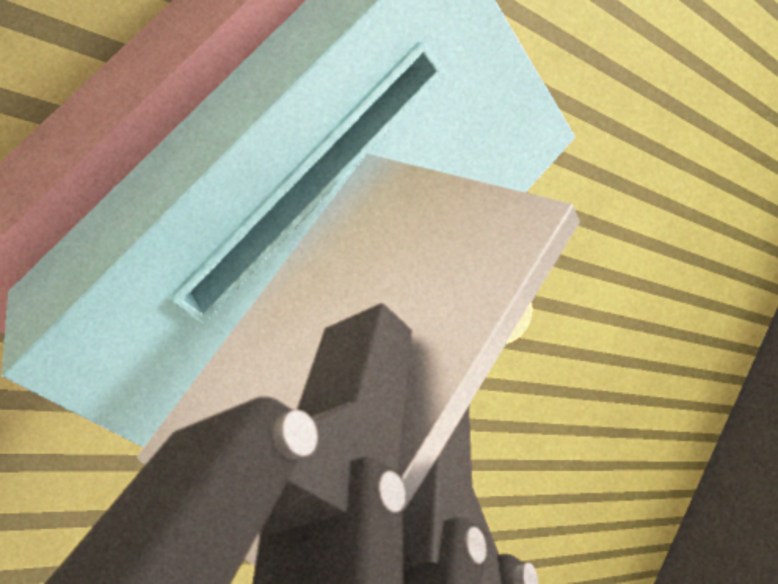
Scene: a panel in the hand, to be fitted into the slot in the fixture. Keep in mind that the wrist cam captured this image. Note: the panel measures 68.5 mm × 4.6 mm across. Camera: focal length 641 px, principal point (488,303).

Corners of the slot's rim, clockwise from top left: (423,51), (437,71), (203,315), (182,300)
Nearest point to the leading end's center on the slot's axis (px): (338,192)
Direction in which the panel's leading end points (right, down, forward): [-0.77, -0.30, 0.56]

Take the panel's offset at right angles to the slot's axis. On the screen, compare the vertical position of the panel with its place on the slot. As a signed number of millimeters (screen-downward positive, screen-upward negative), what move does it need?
-17.9 mm

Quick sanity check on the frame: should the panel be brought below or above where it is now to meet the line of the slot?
Above
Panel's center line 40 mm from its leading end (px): (421,376)
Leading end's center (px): (268,298)
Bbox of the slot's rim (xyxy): [182, 51, 437, 315]
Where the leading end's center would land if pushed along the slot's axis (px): (251,278)
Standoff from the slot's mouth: 11.9 mm

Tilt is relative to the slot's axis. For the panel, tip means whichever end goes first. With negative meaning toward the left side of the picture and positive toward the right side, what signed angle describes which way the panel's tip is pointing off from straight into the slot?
-17°

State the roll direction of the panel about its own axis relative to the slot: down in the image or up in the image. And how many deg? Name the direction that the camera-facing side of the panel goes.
0 degrees
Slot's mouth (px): (316,180)

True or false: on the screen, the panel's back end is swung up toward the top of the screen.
False

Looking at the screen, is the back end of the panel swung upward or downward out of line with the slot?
downward
